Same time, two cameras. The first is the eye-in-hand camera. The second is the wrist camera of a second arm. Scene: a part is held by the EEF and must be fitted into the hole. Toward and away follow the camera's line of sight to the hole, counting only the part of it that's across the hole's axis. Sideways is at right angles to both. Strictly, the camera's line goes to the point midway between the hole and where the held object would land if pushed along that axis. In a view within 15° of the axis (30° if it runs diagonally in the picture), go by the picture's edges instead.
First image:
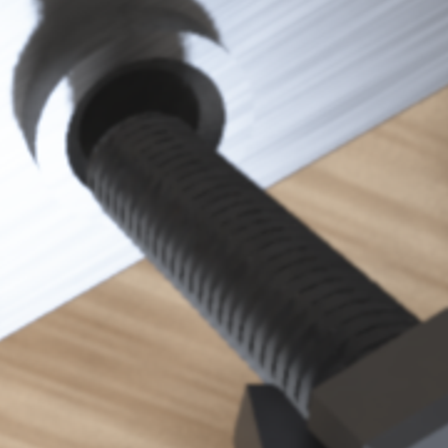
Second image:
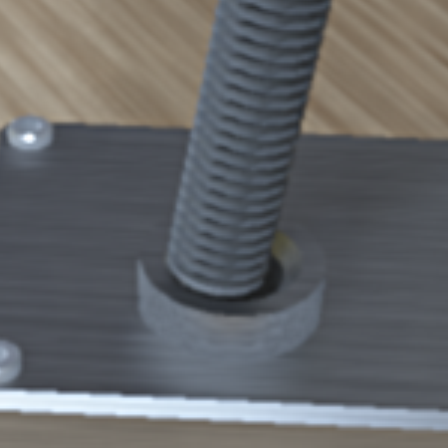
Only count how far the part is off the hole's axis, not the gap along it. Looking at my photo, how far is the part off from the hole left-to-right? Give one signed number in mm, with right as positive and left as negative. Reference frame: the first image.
-2.1 mm
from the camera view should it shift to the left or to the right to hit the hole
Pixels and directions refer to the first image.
to the right
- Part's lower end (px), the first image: (140, 165)
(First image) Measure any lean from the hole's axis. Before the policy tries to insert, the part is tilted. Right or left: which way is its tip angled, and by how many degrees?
Left, 6.7 degrees
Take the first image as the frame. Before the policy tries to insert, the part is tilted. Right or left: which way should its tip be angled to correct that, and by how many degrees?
Right, 6.7 degrees
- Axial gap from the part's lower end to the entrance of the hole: 0.8 mm
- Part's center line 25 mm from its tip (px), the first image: (255, 272)
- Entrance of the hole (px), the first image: (144, 132)
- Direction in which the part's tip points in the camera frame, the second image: [-0.14, 0.78, 0.61]
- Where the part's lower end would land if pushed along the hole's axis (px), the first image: (138, 161)
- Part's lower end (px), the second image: (216, 265)
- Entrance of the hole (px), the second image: (232, 258)
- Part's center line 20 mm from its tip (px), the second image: (247, 122)
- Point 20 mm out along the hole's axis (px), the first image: (211, 225)
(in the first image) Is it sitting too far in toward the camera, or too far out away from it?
Too far out away from it
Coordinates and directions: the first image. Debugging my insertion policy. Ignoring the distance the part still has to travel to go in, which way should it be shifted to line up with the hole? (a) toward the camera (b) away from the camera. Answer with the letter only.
a
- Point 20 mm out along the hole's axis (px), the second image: (244, 113)
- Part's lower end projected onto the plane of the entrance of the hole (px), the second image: (215, 271)
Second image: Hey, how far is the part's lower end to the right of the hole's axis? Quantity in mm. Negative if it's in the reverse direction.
-1.9
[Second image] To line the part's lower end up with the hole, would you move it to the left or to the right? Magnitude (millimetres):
1.9 mm right
